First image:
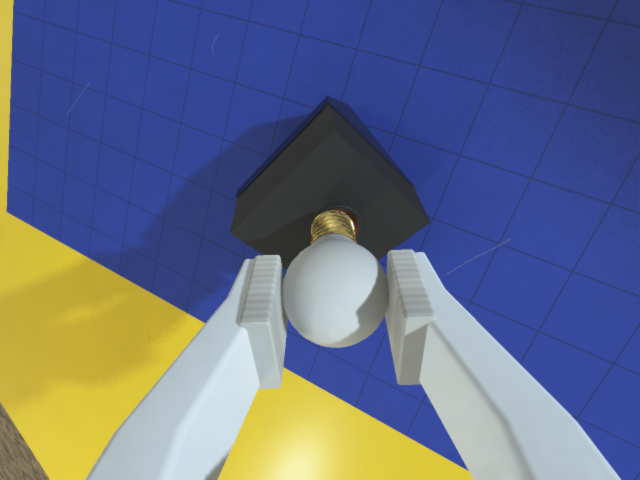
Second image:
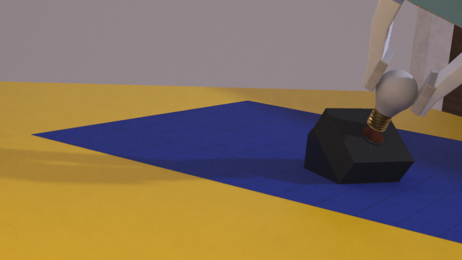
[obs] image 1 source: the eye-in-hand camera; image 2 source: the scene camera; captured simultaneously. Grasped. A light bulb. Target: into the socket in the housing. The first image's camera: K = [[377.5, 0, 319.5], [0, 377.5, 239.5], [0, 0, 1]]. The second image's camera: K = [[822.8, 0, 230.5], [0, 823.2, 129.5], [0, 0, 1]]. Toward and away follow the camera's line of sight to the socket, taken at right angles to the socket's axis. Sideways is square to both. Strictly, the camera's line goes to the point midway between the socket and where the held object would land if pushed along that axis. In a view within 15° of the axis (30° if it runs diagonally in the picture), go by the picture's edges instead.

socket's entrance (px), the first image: (337, 227)
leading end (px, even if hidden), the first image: (332, 227)
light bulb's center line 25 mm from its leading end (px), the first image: (334, 268)
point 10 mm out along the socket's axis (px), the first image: (339, 243)
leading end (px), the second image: (376, 125)
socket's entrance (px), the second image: (373, 134)
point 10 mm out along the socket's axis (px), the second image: (379, 126)
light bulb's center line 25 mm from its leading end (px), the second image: (389, 102)
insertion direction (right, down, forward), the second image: [-0.35, 0.66, 0.66]
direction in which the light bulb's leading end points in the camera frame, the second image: [-0.33, 0.73, 0.60]
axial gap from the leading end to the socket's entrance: 5.9 mm
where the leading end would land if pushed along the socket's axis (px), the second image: (372, 130)
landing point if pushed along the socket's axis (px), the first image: (331, 218)

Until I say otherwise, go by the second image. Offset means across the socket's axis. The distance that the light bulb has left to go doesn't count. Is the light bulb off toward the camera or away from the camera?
away from the camera

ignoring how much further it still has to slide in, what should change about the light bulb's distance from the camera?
make it closer

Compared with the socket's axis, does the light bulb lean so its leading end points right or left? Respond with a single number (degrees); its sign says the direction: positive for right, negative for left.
4

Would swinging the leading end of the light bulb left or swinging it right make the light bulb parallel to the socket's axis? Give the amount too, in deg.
4 degrees left

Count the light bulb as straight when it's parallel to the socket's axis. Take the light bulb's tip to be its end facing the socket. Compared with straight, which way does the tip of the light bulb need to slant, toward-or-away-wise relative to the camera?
Away from the camera

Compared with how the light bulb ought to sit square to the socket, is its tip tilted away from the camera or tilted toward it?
Toward it

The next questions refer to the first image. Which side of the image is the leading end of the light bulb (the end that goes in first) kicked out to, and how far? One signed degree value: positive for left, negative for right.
-3°

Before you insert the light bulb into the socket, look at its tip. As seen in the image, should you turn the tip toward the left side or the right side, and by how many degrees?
The left side, 3 degrees
